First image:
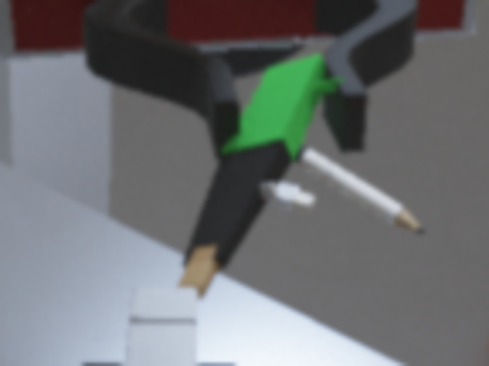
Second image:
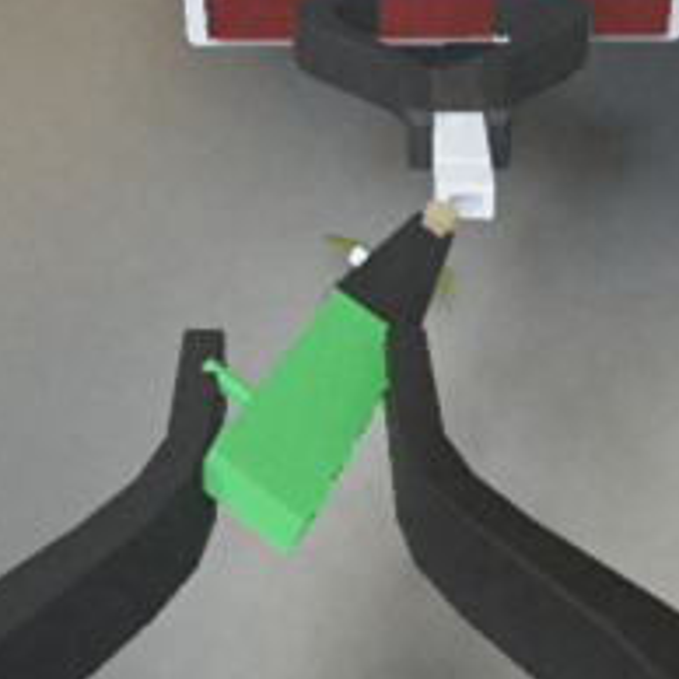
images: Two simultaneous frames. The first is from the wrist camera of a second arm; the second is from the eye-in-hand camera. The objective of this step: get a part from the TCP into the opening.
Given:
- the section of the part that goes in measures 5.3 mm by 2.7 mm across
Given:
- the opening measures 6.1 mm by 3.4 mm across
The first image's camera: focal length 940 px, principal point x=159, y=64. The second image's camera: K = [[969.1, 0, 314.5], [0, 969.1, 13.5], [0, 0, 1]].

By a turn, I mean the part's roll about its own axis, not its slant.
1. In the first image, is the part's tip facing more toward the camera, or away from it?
Toward
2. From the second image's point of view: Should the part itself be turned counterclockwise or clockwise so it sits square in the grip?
Counterclockwise
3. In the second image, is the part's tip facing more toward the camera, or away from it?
Away
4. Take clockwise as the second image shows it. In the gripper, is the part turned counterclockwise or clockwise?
Clockwise
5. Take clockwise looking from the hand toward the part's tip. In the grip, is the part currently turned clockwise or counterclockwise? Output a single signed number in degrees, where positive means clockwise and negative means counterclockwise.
26.7
